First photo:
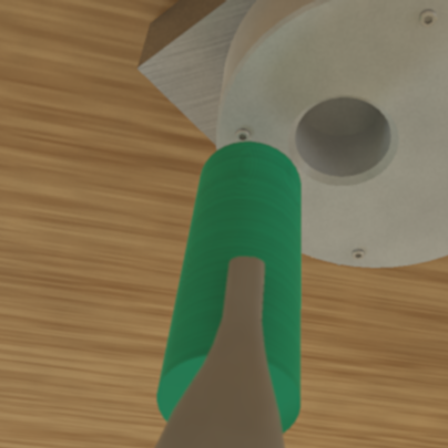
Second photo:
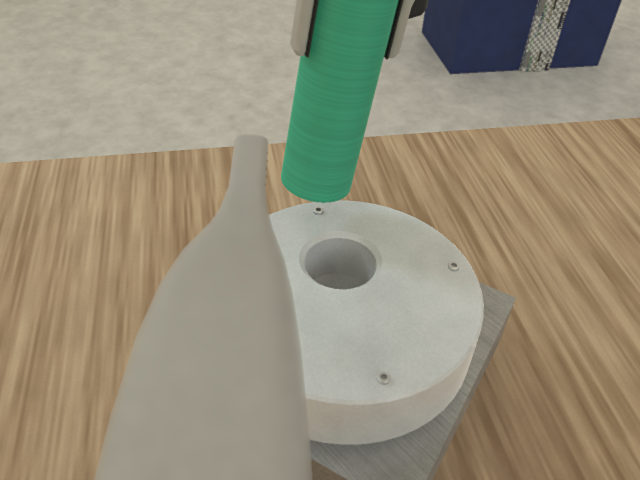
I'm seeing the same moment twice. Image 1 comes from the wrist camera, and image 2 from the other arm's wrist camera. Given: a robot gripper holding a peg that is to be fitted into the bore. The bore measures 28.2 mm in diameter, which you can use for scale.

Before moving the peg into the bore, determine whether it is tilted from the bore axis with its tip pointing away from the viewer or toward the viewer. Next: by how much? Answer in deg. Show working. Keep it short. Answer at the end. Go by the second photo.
If it were straight, the peg would be seen about 53° from end-on
It's seen about 56° from end-on
Its tail end leans 56 - 53 = 3° away from the viewer, so its tip points toward the viewer
Final answer: Toward, 3 degrees
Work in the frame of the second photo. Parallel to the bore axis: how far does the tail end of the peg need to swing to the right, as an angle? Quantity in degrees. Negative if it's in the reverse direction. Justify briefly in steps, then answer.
Tip at (316,181)
50 mm back along its center line: (340,62)
If it were straight, that would be at (320,63)
The difference has a component of 19.7 px to the right
At about 2.94 px/mm, that's 19.7 / 2.94 = 6.7 mm
Its tail end leans asin(6.7 / 50) = 8° that way, so its tip points to the left
Final answer: -8
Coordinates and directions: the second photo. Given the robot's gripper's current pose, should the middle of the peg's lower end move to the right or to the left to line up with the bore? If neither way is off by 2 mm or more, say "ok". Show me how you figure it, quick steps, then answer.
Tip at (316,181), bore at (340,258)
Gap along the axis ≈ 19.2 mm
Pushed straight in, it lands at (314,218)
Its miss has a component of 28.6 px to the left
Scale that way ≈ 2.5 px/mm
Offset = 28.6 / 2.5 = 11.4 mm
Final answer: Right
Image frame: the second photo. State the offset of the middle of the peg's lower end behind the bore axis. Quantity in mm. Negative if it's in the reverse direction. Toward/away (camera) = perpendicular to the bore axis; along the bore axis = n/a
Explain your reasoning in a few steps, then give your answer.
The second photo: tip at (316,181), bore at (340,258)
The first photo: tip at (250,186), bore at (343,143)
Let g be the gap along the axis, d the offset away from the second photo's camera, and s the offset to the right in the second photo
s ≈ -11.4 mm
In the second photo it looks 29.7 mm out along the axis: 0.72 g + 0.7 d + 0.02 s = 29.7
In the first photo it looks 10.4 mm out along the axis: 0.6 g - 0.39 d - 0.69 s = 10.4
Solving: g = 19.2 mm, d = 23.0 mm
Final answer: 23.0
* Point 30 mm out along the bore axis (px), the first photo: (346,213)
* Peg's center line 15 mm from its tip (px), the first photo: (247,218)
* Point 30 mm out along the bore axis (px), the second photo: (345,198)
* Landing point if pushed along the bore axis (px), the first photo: (254,143)
